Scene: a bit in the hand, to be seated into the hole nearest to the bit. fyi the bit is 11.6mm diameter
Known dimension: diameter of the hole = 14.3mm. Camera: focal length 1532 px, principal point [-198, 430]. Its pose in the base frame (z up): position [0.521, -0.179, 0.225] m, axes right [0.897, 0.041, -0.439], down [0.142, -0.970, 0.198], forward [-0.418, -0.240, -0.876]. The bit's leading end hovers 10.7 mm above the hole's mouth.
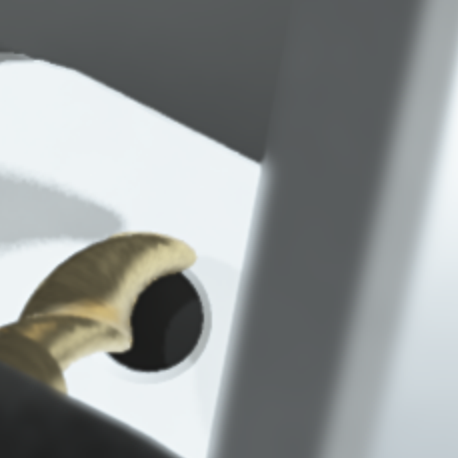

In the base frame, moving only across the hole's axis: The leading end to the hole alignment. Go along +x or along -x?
-x

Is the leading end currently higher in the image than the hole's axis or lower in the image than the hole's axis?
Higher

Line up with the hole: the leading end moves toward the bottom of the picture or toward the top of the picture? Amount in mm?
9.4 mm down

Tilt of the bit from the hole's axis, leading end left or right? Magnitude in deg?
2 degrees right

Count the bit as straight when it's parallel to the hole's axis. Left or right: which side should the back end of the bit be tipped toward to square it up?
Right

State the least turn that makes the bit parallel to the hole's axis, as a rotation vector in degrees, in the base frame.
[-10, 1, 0]

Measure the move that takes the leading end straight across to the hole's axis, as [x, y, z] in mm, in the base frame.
[-2.2, -9.5, 0.0]

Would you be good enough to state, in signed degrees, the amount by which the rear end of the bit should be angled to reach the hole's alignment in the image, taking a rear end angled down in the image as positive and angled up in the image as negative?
-10°

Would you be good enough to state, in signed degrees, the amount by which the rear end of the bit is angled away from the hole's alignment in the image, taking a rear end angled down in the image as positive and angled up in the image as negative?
+10°
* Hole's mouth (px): [144, 318]
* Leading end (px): [148, 252]
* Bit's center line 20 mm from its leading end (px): [96, 303]
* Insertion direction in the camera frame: [0.44, -0.20, 0.88]
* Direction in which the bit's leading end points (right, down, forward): [0.46, -0.36, 0.81]
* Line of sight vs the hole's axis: 16 degrees
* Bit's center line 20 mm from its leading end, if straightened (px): [102, 270]
